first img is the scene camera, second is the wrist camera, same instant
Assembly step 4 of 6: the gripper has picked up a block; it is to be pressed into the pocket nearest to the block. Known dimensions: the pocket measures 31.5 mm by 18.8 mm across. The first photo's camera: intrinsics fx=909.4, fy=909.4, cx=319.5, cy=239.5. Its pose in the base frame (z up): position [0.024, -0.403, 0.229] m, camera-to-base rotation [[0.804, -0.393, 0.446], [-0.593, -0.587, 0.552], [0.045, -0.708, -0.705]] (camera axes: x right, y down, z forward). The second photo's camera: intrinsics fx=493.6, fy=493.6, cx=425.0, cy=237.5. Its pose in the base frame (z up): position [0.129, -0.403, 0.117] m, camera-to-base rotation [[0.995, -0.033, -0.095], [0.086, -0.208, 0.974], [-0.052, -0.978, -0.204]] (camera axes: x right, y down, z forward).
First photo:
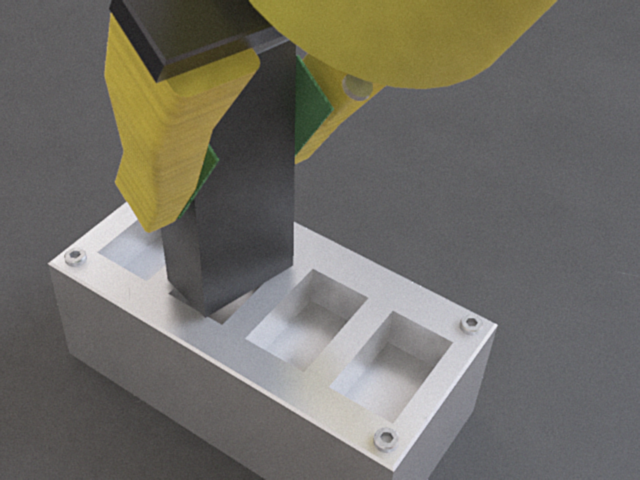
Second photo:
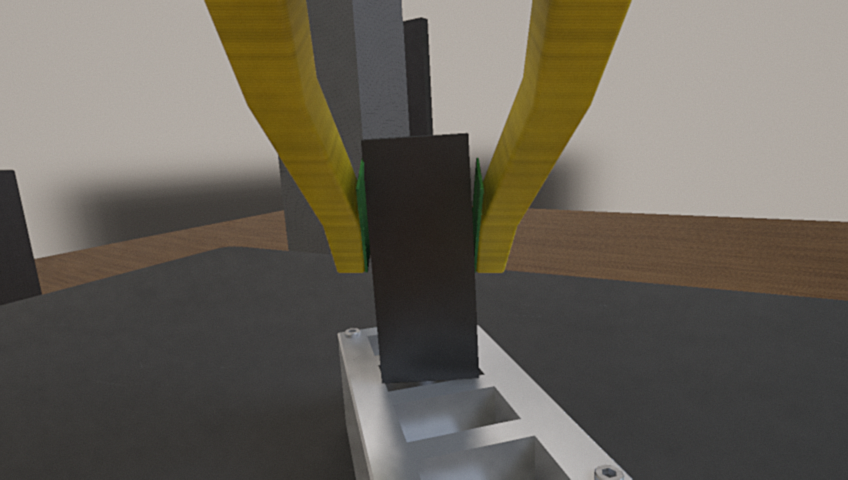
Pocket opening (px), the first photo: (230, 274)
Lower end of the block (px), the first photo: (231, 273)
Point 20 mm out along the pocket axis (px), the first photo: (228, 223)
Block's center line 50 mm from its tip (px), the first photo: (222, 131)
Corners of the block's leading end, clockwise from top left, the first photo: (167, 280), (254, 231), (293, 266), (205, 318)
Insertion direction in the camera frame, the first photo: [-0.04, 0.71, 0.70]
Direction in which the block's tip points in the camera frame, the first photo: [-0.03, 0.71, 0.70]
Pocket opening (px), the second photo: (429, 369)
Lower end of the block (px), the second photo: (430, 368)
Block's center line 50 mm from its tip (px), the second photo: (420, 218)
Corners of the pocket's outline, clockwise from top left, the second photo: (378, 365), (465, 350), (485, 374), (388, 391)
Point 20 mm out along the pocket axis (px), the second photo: (426, 312)
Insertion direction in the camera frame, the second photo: [0.05, 0.98, 0.20]
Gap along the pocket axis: 0 mm
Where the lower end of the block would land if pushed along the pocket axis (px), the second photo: (430, 369)
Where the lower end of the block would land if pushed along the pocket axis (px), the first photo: (231, 274)

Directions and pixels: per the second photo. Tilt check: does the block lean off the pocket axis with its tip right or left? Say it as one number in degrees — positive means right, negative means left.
1

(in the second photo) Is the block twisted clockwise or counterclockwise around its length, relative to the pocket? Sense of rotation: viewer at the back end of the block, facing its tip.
Clockwise

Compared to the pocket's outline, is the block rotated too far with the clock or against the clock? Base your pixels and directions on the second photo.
with

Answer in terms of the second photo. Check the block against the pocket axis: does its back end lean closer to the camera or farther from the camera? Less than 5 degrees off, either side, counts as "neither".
neither
